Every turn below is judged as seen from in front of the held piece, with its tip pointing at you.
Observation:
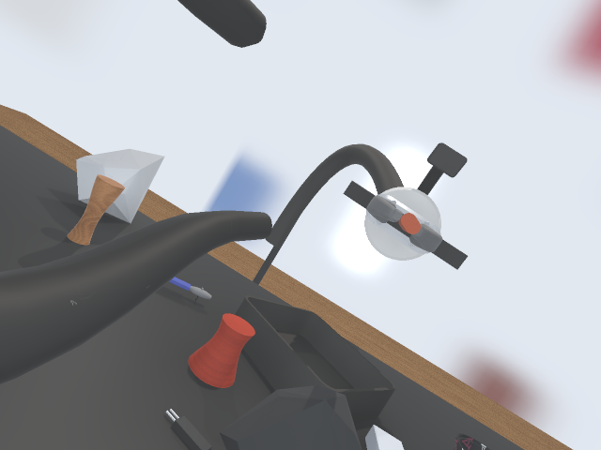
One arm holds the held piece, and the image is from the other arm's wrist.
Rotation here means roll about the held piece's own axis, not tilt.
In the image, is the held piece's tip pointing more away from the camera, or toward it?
toward

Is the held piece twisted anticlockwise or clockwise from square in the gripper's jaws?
clockwise
